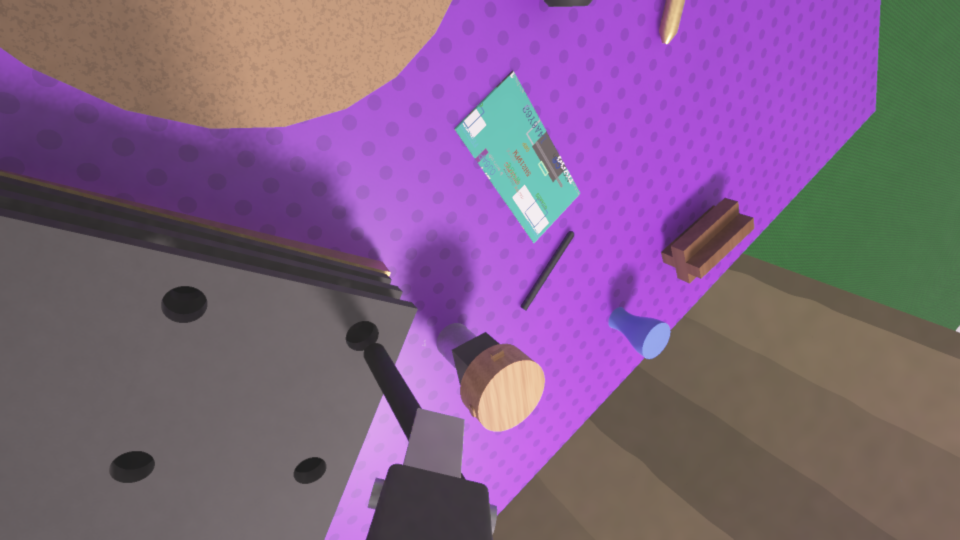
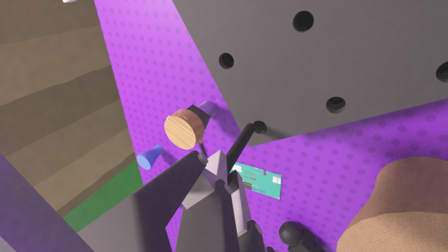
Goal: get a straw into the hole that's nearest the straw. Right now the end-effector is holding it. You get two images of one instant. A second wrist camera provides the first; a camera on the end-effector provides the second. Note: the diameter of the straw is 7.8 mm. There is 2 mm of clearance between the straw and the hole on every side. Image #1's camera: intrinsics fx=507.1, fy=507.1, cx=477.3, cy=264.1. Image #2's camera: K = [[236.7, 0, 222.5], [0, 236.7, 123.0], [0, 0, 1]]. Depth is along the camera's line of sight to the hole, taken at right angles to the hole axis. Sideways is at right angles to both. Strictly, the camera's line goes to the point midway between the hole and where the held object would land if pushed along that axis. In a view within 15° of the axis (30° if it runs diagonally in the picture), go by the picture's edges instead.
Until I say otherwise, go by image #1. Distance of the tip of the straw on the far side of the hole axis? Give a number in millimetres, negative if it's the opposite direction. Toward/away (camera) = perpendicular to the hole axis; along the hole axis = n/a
6
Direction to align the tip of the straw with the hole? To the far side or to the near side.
near side
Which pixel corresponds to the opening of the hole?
[362, 336]
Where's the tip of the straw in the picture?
[374, 352]
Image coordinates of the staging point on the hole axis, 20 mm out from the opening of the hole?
[379, 364]
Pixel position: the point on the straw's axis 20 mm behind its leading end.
[391, 382]
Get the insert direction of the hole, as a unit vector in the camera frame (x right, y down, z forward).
[-0.46, -0.34, 0.82]
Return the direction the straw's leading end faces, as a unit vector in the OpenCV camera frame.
[-0.45, -0.34, 0.83]
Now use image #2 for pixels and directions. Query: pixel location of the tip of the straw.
[250, 127]
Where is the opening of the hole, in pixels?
[259, 127]
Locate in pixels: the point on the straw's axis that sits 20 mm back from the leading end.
[242, 140]
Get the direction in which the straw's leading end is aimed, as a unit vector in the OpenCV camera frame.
[0.39, -0.45, 0.80]
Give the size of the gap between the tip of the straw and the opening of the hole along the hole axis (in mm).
4 mm
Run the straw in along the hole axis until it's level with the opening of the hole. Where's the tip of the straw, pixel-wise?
[252, 125]
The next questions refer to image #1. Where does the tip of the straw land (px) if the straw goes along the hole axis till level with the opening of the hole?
[370, 347]
